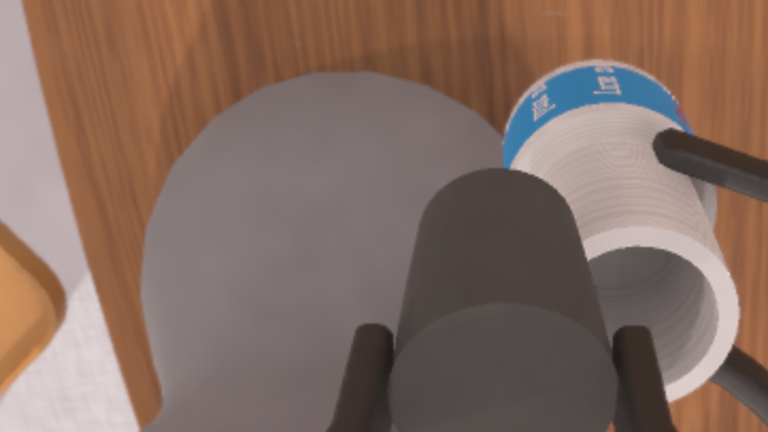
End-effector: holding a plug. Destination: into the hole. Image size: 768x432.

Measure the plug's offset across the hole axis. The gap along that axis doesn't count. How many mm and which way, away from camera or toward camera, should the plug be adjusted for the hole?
15.0 mm away from the camera.
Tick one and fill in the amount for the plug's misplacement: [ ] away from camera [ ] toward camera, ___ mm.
Toward camera, 15.0 mm
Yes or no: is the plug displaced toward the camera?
Yes
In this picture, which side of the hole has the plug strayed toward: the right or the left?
It has strayed toward the left.
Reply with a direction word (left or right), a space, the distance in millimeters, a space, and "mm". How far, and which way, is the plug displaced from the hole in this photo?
left 16.0 mm
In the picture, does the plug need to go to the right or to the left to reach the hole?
It needs to go to the right.
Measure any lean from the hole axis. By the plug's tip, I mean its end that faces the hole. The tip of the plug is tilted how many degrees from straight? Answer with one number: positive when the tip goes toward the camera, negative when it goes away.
+5.2°
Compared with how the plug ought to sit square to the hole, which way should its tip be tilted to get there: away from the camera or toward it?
Away from the camera
